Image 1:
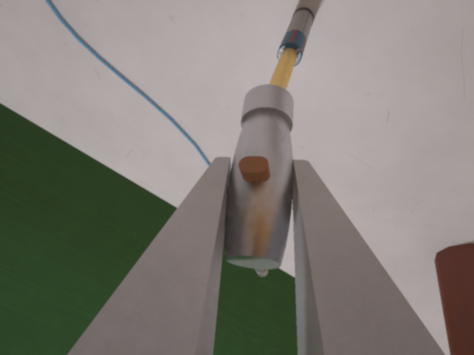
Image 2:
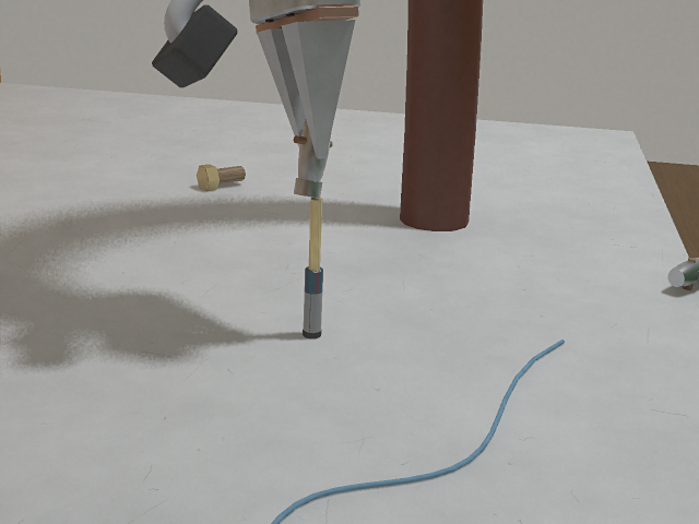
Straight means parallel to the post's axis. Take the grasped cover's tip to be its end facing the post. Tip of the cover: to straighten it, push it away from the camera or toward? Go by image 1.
Away
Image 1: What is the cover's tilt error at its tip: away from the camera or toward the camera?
The tip is off by 9.4° toward the camera.
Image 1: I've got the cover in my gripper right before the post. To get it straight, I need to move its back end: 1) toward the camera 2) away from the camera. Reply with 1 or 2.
1
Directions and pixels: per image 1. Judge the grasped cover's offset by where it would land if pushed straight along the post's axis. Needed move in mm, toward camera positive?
-6.2 mm
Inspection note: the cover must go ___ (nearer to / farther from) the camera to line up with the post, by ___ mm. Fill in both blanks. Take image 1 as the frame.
Farther from, 6.2 mm
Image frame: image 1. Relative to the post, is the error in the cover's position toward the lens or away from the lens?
Toward the lens
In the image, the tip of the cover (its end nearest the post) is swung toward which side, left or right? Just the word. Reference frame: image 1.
left
